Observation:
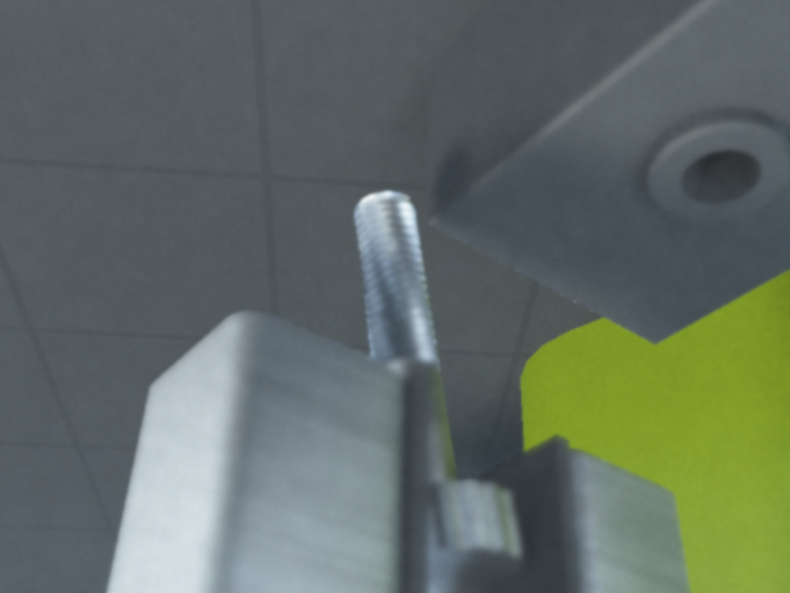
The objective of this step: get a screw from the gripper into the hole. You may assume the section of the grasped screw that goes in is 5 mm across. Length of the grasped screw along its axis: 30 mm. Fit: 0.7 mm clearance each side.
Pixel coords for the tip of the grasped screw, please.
(384, 208)
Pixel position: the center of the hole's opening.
(721, 177)
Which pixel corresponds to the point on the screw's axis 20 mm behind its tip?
(415, 433)
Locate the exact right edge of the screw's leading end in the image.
(413, 202)
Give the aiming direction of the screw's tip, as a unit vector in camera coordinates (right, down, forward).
[-0.14, -0.84, 0.53]
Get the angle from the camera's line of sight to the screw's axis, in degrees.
54
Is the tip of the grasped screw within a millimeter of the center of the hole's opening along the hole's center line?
Yes
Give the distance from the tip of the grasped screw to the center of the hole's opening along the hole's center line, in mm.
0.5
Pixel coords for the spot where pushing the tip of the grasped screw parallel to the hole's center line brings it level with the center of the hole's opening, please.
(384, 203)
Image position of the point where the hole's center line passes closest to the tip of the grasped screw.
(722, 182)
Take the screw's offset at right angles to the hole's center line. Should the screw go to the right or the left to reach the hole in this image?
The right
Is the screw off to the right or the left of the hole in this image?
The left
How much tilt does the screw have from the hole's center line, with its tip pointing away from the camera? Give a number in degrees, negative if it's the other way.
-7
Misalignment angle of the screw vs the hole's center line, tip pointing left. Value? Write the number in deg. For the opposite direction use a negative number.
7
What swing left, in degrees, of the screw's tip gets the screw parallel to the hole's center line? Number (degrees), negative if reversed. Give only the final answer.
-7
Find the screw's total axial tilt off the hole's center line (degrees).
10
